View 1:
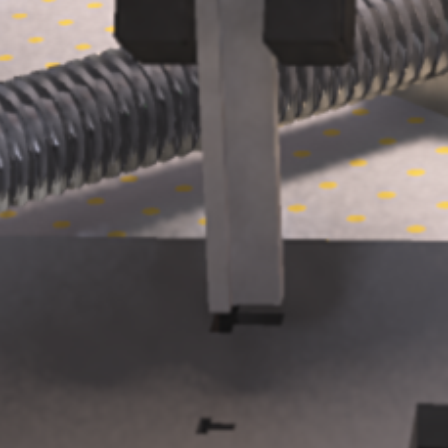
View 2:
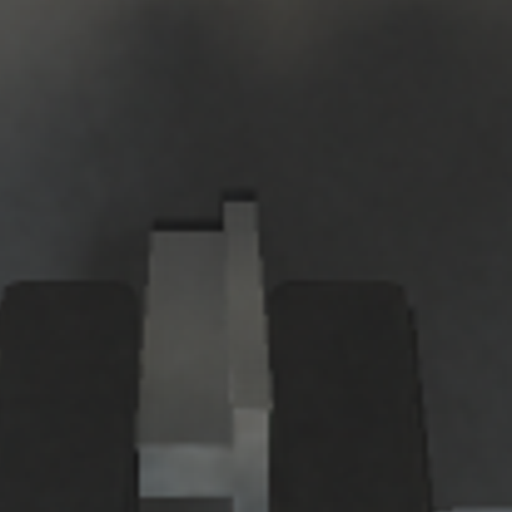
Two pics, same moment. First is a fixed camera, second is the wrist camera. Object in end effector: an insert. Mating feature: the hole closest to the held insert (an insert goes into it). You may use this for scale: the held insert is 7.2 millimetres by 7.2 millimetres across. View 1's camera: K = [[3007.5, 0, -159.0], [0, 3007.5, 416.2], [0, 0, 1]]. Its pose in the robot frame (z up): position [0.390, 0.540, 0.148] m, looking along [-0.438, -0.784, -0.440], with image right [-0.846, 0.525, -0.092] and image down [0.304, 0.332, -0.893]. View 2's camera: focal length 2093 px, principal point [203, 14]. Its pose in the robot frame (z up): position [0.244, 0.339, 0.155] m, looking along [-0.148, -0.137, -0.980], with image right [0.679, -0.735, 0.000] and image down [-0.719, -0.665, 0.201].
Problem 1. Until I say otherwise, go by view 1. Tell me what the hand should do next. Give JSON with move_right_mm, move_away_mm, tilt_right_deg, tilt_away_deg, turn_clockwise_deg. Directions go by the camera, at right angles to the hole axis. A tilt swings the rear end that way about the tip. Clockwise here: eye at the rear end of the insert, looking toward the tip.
{"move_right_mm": -0.1, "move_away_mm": 0.0, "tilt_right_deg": 0, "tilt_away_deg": 0, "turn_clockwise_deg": -1}
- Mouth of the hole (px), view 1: [248, 318]
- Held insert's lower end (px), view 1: [248, 299]
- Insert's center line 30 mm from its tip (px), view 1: [238, 31]
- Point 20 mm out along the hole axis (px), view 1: [241, 143]
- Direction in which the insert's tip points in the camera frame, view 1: [0.09, 0.89, 0.44]
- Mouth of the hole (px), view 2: [204, 239]
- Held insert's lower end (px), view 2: [203, 249]
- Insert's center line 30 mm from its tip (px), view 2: [203, 411]
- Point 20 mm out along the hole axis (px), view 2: [204, 337]
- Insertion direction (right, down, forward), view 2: [0.00, -0.20, 0.98]
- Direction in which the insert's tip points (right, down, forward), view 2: [0.00, -0.20, 0.98]
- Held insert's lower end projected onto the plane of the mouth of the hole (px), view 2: [203, 239]
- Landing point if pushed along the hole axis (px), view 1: [249, 318]
